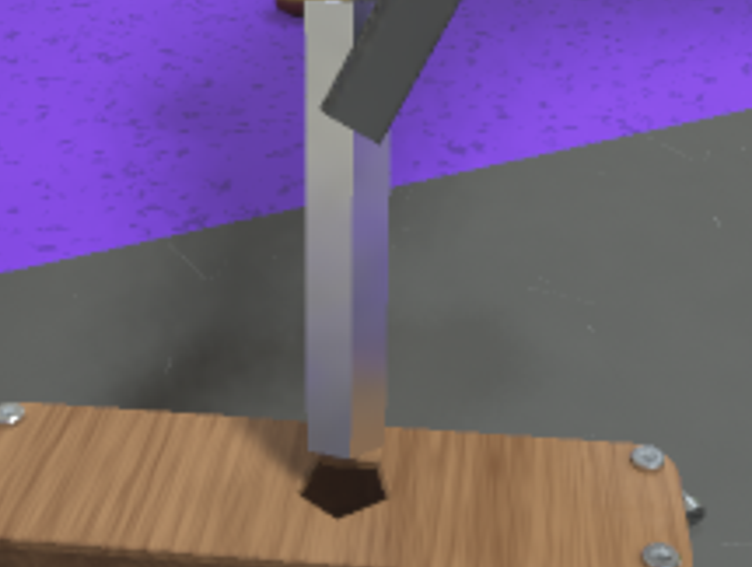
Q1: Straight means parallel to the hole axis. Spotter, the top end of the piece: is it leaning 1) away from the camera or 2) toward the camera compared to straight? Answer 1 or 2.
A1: 1
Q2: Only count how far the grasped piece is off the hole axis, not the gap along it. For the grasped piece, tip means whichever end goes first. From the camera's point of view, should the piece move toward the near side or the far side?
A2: Toward the near side.
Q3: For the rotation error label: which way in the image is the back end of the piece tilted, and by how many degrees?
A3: Right, 2°
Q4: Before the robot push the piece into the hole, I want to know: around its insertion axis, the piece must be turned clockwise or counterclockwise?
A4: Clockwise
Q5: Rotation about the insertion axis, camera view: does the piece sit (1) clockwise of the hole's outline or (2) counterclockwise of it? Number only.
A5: 2
